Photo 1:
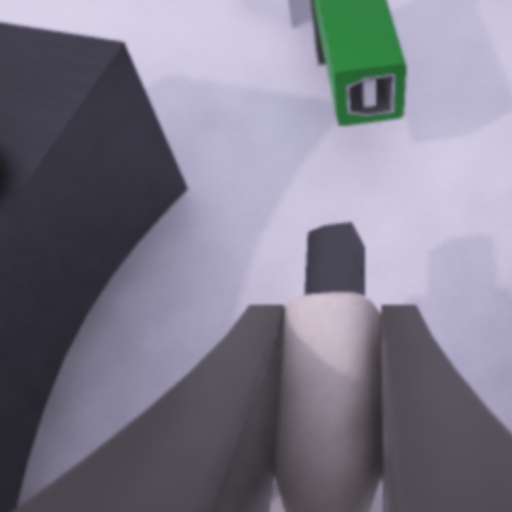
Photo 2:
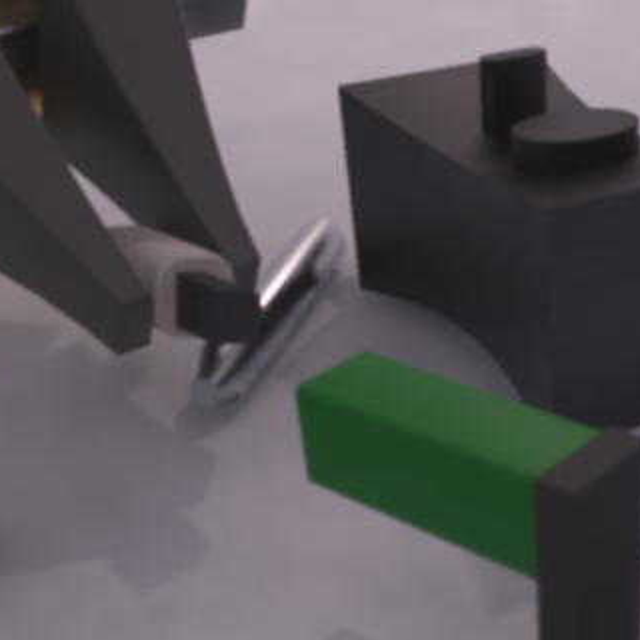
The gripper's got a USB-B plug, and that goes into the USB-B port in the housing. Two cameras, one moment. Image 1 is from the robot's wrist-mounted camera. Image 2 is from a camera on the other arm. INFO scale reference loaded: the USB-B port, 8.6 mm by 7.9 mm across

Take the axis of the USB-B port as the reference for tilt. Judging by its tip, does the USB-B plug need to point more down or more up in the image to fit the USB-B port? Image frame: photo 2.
up
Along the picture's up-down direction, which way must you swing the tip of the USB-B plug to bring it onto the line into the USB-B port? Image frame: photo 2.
Upward
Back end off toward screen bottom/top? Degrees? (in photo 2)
Toward screen top, 3°
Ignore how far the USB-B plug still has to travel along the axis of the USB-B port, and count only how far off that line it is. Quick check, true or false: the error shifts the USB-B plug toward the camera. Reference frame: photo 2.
False
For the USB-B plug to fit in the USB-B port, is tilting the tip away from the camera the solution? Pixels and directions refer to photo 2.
Yes
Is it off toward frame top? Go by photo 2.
Yes
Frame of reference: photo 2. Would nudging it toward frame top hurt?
Yes
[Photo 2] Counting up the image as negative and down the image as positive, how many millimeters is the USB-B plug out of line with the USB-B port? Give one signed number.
-8 mm
